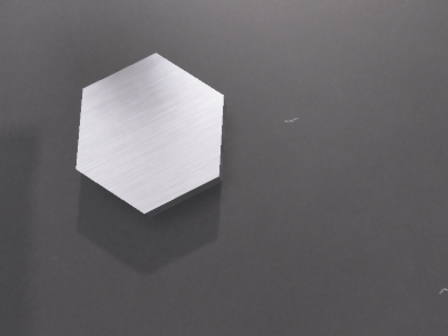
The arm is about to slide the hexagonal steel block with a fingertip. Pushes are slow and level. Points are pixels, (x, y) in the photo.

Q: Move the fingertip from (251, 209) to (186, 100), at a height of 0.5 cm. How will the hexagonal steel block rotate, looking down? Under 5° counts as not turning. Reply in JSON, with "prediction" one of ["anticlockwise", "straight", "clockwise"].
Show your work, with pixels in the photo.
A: In the photo, it goes mostly up.
The center of mass is at (154, 136).
The push's line passes right of the center of mass.
Pushing up, right of the center of mass, turns it counterclockwise.
Answer: {"prediction": "anticlockwise"}
